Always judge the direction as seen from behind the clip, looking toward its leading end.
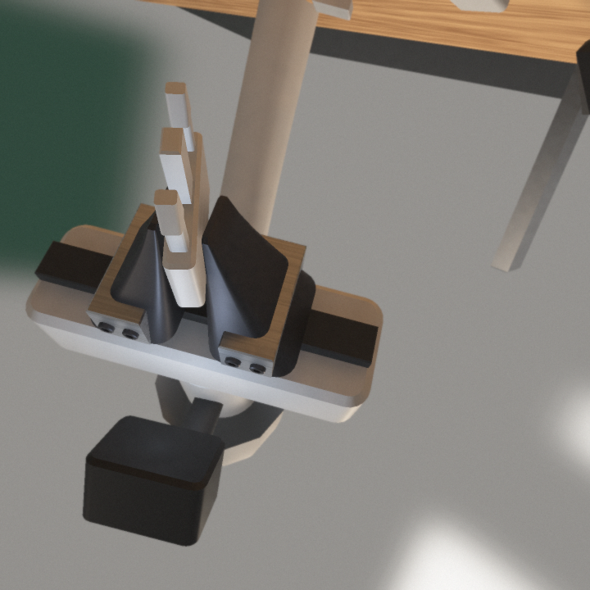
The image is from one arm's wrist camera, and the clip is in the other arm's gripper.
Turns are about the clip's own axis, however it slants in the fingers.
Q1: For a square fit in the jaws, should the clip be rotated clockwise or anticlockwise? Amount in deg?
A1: 17 degrees anticlockwise
